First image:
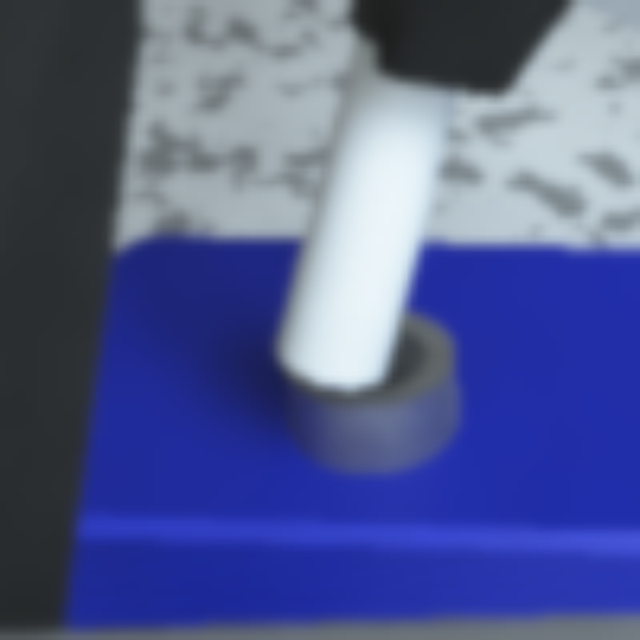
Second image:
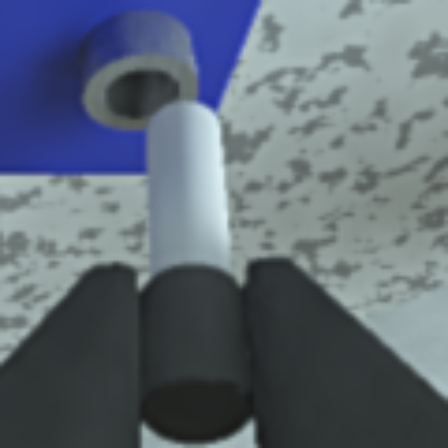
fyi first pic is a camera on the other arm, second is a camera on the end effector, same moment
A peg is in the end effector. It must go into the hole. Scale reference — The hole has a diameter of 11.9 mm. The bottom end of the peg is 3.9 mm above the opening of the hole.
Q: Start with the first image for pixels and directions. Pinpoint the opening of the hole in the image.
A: (370, 356)
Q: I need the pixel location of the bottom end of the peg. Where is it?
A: (329, 364)
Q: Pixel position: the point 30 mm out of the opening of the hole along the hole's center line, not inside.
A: (360, 111)
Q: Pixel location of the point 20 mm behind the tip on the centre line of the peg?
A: (375, 189)
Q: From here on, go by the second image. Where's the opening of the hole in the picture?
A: (141, 94)
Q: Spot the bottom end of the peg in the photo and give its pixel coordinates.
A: (183, 128)
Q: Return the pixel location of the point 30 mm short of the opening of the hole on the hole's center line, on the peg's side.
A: (170, 262)
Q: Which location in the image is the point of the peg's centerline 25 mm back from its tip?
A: (188, 237)
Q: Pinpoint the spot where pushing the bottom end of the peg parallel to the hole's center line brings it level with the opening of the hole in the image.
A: (179, 109)
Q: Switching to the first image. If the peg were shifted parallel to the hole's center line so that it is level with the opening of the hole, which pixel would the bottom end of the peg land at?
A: (330, 395)
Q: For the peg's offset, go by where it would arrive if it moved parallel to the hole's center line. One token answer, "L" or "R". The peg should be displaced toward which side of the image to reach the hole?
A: R
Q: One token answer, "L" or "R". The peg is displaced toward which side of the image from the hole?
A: L
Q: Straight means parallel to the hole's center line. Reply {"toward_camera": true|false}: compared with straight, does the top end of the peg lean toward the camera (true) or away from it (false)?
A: {"toward_camera": false}
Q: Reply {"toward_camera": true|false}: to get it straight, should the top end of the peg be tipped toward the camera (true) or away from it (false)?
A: {"toward_camera": true}
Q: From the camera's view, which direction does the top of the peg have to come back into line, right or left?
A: Left
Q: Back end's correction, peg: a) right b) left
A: b
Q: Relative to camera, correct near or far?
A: Far
